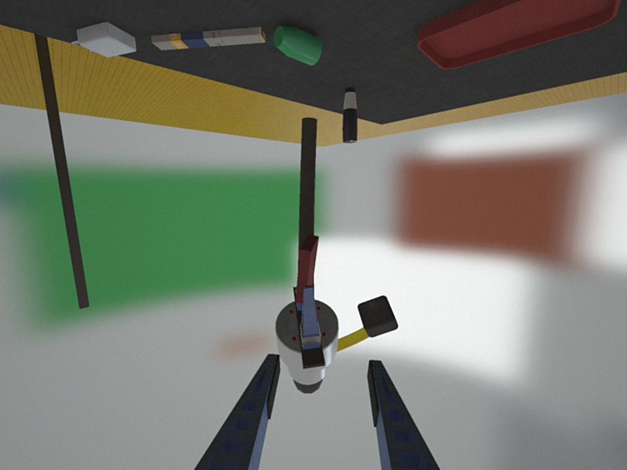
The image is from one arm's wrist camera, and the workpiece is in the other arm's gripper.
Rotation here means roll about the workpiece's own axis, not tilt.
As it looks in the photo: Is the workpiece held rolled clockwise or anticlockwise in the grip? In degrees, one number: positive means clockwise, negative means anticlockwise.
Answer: +26
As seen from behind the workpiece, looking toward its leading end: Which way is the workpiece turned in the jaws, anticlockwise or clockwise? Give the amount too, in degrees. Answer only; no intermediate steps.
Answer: 26° anticlockwise
